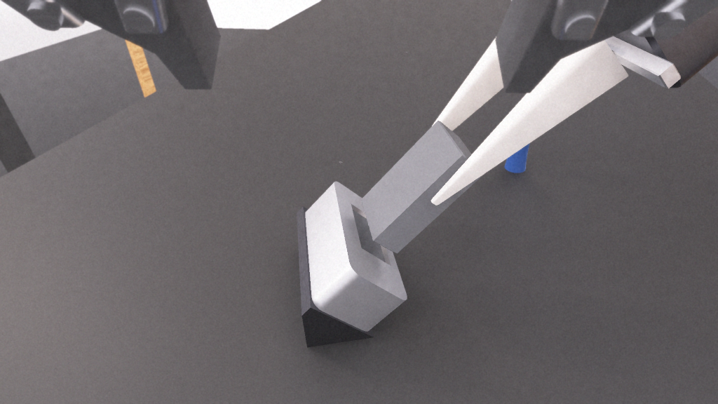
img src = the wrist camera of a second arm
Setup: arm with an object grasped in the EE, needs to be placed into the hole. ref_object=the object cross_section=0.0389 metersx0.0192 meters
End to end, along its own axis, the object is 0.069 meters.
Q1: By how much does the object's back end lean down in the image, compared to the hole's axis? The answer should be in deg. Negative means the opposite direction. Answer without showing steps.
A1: -1
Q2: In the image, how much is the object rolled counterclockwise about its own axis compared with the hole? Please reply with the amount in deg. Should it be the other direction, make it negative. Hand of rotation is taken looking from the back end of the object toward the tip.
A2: +3
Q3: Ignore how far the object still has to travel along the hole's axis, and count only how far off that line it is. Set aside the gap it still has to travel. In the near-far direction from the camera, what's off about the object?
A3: It's too near the camera.
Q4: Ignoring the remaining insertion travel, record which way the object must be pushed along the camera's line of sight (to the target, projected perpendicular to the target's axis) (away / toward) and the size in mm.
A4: Away, 3.3 mm
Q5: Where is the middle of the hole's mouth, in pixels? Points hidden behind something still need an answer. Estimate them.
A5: (370, 233)
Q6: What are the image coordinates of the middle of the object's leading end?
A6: (377, 226)
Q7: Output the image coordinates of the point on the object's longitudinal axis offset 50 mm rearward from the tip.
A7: (436, 169)
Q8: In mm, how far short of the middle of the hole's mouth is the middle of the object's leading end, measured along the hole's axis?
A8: 8.1 mm
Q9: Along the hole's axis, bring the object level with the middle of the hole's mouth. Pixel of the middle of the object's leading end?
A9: (368, 234)
